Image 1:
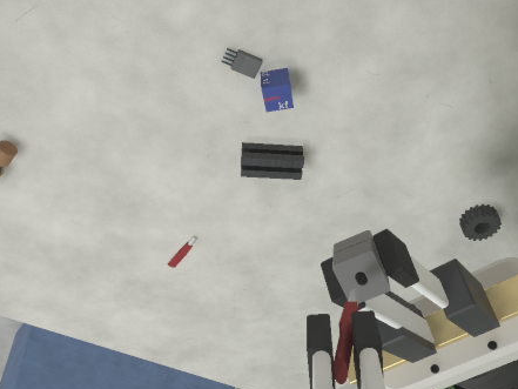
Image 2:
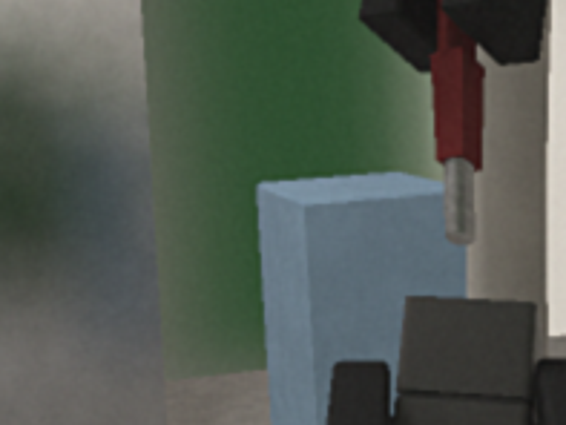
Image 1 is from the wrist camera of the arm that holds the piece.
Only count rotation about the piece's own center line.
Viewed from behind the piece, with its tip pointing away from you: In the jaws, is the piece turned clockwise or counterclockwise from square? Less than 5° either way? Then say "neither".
neither
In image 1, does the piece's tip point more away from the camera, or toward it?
away
